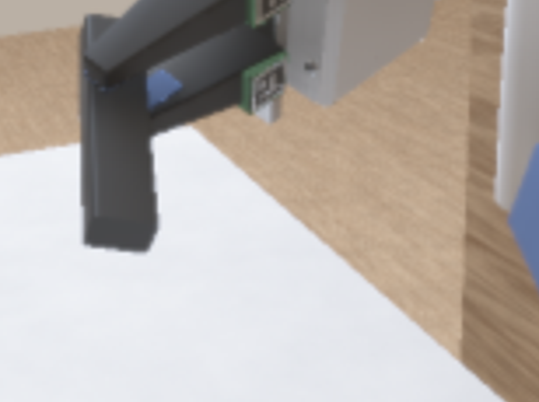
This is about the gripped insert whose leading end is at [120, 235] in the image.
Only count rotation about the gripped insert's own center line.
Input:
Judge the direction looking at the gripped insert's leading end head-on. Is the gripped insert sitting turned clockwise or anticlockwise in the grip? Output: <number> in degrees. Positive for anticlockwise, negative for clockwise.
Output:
-18

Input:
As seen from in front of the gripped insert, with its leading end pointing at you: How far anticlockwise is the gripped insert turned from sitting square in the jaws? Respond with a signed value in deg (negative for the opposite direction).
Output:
-18

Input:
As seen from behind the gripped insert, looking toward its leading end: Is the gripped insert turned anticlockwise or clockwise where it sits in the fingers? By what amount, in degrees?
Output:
18° anticlockwise

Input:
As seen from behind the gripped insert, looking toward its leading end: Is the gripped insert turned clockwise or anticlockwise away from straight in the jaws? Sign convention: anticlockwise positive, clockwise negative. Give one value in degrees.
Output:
18
